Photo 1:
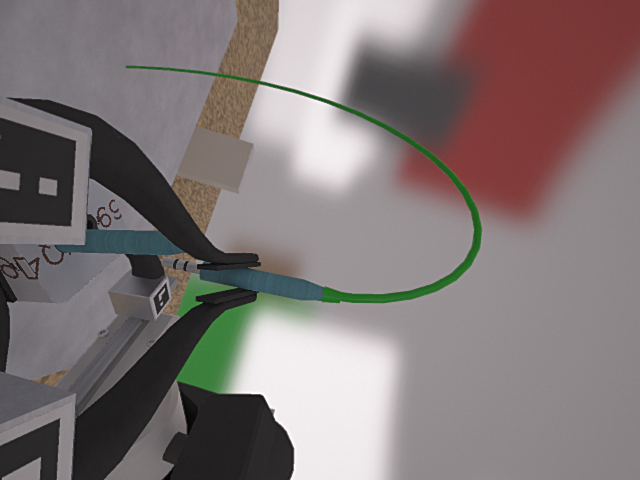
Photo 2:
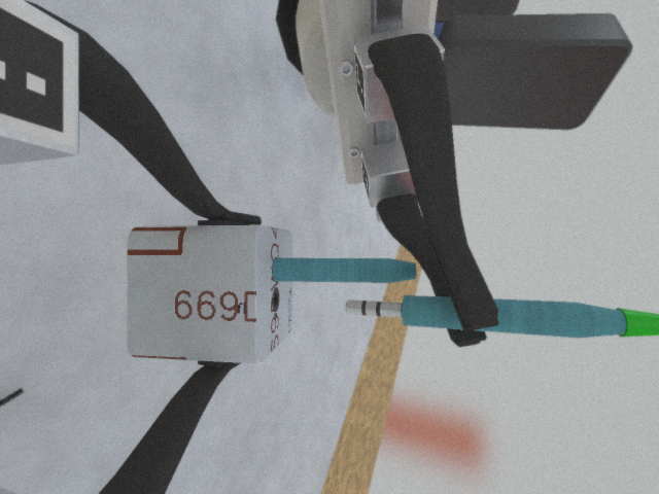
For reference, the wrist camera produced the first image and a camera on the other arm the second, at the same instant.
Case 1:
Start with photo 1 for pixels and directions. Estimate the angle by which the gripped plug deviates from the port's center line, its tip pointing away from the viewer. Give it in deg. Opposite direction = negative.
-6
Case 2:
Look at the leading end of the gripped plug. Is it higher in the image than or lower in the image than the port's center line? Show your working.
Tip at (163, 261), port at (87, 225)
Gap along the axis ≈ 22.4 mm
Pushed straight in, it lands at (103, 259)
Its miss has a component of 33.6 px toward the bottom of the picture
Scale that way ≈ 2.99 px/mm
Offset = 33.6 / 2.99 = 11.2 mm
So: lower
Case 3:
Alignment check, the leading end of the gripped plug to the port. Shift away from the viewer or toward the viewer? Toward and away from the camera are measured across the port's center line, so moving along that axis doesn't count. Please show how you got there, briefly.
Photo 1: tip at (163, 261), port at (87, 225)
Photo 2: tip at (346, 307), port at (275, 299)
Let g be the gap along the axis, d the offset away from photo 1's camera, and s the offset downward in photo 1
s ≈ 11.3 mm
In photo 1 it looks 20.3 mm out along the axis: 0.72 g + 0.69 d - 0.04 s = 20.3
In photo 2 it looks 17.5 mm out along the axis: 0.96 g - 0.12 d - 0.27 s = 17.5
Solving: g = 22.3 mm, d = 6.8 mm
So: toward
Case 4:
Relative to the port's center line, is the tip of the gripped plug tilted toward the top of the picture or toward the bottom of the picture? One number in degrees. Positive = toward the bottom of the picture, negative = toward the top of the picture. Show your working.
Tip at (163, 261)
50 mm back along its center line: (309, 291)
If it were straight, that would be at (310, 266)
The difference has a component of 26.8 px toward the bottom of the picture
At about 3.09 px/mm, that's 26.8 / 3.09 = 8.7 mm
Its rear end leans asin(8.7 / 50) = 10° that way, so its tip points toward the top of the picture
So: -10
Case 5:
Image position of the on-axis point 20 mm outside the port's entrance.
(144, 226)
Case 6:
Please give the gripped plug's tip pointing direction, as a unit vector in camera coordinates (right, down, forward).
[-0.98, -0.20, 0.02]
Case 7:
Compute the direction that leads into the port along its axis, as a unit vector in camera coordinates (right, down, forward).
[-0.99, -0.02, 0.12]
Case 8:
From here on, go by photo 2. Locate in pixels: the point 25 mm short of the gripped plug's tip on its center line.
(454, 313)
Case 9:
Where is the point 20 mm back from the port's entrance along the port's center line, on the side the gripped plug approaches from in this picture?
(342, 301)
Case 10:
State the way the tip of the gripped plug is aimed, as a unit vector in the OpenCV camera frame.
[-0.94, 0.01, 0.33]
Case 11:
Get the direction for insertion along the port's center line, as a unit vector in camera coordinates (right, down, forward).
[-0.99, 0.00, 0.14]
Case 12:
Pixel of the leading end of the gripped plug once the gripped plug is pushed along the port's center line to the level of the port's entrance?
(260, 304)
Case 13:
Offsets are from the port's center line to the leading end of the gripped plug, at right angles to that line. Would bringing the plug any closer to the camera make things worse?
Yes
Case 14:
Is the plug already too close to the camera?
Yes
